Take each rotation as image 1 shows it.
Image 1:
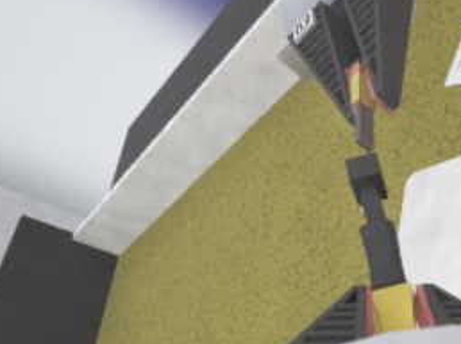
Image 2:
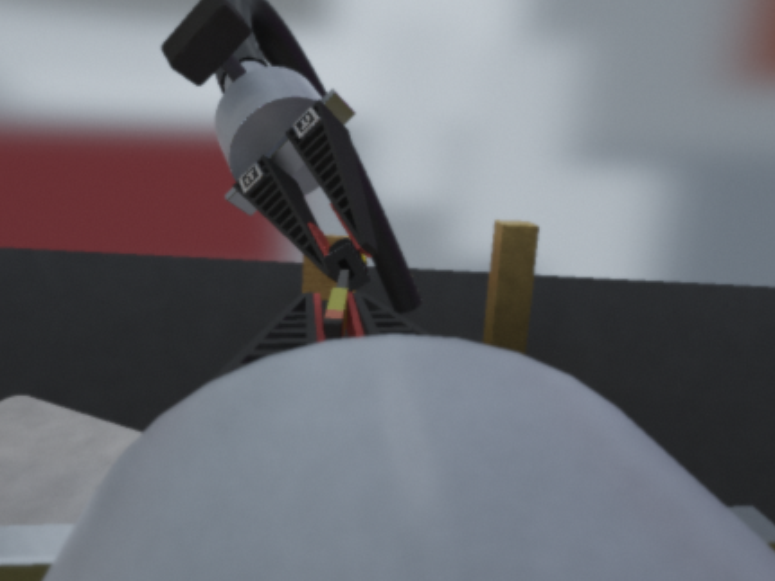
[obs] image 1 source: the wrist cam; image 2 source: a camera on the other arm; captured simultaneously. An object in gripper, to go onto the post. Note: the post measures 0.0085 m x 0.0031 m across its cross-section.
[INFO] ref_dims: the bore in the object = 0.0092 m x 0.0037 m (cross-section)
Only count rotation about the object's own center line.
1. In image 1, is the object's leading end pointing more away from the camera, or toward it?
away

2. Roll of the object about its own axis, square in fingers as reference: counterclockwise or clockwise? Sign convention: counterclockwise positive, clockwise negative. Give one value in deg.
11

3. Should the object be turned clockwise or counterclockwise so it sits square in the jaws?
clockwise
